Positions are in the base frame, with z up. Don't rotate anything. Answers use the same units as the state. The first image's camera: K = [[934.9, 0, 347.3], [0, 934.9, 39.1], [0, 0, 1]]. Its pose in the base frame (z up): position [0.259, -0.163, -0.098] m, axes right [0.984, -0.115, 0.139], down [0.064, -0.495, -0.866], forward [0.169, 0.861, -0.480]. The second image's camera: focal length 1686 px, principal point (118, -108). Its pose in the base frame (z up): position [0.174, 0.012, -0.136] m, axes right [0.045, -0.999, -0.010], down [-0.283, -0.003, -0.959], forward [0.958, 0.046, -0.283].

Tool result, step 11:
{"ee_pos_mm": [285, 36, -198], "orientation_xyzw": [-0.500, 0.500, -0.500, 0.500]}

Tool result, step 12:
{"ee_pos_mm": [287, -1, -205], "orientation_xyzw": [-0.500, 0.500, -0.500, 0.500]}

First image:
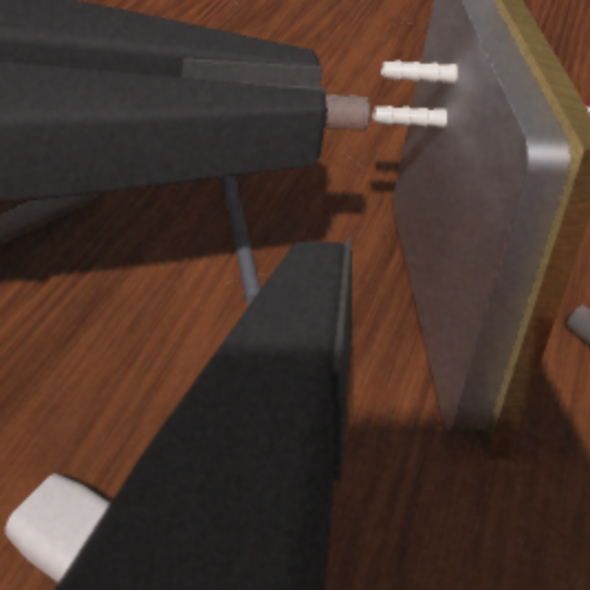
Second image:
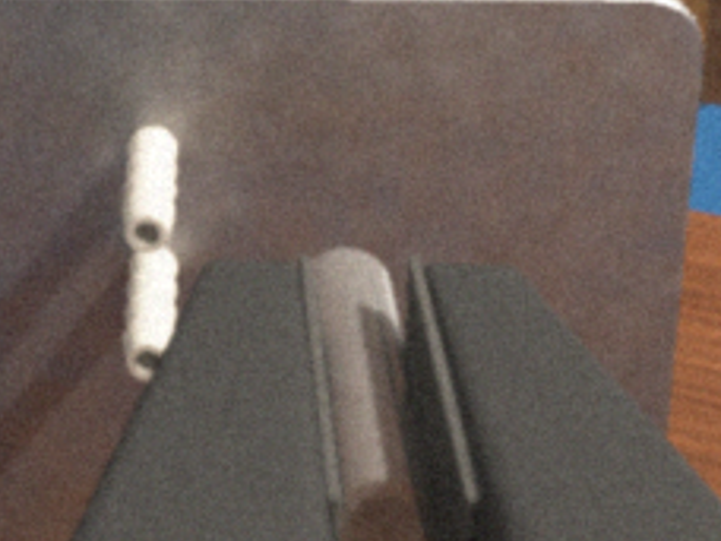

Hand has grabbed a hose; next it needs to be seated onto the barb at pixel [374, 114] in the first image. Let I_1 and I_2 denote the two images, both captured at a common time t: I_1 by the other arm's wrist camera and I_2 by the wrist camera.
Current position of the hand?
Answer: [287, -1, -205]
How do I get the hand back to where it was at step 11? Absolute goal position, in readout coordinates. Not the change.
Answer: [285, 36, -198]
